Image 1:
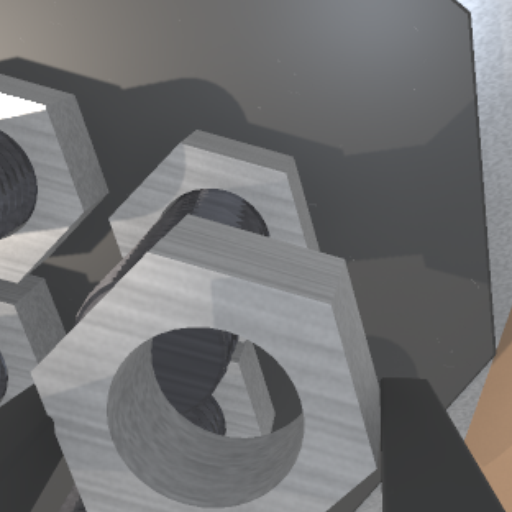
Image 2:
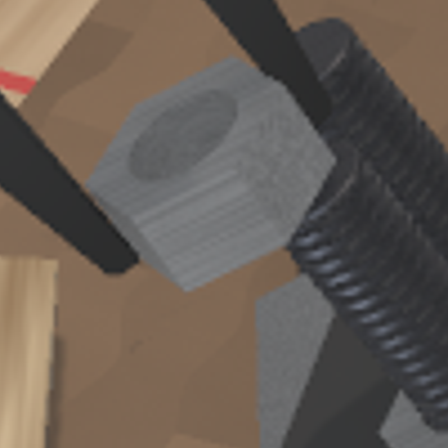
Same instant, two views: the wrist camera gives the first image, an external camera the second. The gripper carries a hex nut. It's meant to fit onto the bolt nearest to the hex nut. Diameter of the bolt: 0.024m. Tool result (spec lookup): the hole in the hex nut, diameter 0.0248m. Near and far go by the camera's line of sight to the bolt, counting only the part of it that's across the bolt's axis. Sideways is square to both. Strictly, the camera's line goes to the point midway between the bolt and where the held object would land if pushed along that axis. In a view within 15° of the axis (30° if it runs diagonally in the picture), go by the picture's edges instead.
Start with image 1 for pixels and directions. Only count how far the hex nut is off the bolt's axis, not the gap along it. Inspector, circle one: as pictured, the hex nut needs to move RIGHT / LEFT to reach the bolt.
Left
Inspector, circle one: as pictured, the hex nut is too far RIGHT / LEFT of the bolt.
Right
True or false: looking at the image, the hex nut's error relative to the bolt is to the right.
True
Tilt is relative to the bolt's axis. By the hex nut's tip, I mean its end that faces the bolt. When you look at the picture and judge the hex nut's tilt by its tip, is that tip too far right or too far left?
The tip is too far right.
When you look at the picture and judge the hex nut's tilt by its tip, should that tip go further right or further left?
The tip should go further left.
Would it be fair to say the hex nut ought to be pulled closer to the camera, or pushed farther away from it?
pushed
